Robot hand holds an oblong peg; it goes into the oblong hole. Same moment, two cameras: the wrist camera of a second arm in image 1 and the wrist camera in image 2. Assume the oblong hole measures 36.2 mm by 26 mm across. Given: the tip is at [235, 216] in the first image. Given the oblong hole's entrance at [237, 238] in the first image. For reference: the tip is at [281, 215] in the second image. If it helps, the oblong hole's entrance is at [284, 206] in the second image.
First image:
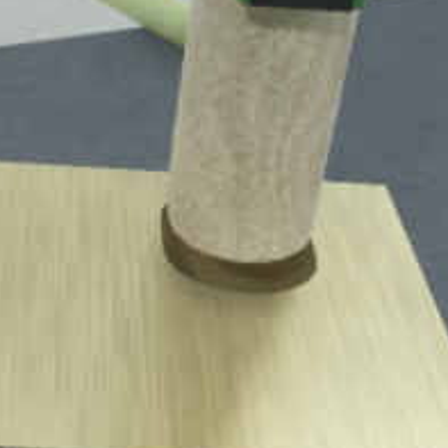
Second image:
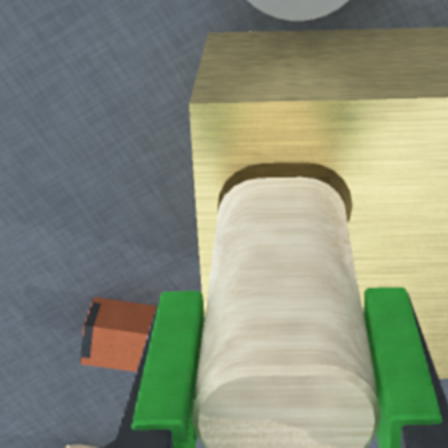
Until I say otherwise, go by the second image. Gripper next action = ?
It's lined up and straight, so slide it straight in.
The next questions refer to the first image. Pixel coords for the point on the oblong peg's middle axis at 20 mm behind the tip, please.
[254, 104]
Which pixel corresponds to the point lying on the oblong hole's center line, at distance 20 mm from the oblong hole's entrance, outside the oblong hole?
[255, 128]
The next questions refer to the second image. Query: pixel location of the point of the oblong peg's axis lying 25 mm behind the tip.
[283, 268]
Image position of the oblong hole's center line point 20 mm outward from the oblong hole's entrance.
[286, 246]
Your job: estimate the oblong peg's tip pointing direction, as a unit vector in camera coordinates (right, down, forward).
[0.00, -0.39, 0.92]
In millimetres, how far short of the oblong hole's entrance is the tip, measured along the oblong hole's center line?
3.6 mm
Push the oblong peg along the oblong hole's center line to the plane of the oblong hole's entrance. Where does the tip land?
[281, 209]
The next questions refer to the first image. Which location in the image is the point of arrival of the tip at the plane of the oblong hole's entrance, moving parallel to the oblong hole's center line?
[232, 235]
